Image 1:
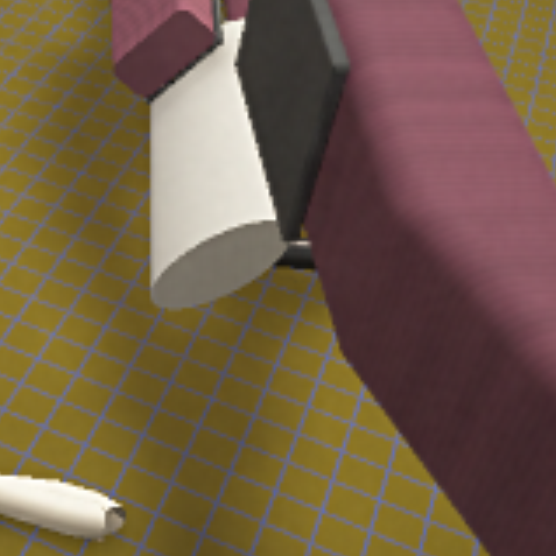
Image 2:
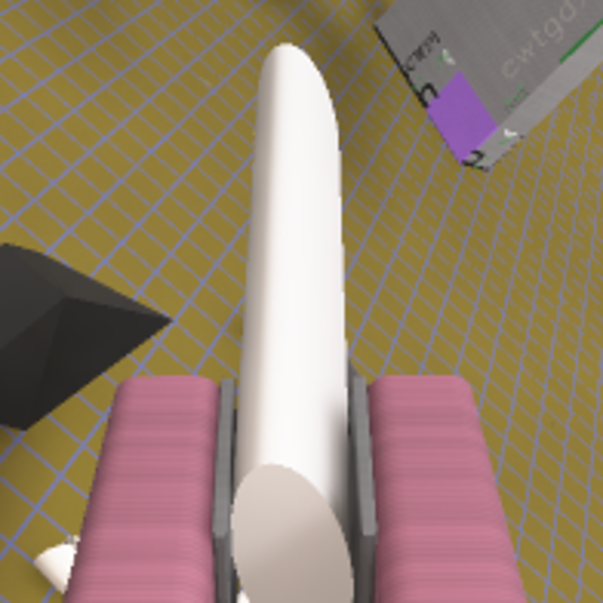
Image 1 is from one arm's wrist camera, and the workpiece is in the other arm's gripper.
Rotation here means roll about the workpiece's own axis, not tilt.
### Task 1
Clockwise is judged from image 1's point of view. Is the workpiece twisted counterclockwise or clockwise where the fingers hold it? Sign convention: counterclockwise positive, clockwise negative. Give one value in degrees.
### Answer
-8
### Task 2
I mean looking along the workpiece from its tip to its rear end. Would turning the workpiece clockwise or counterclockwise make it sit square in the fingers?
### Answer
Counterclockwise
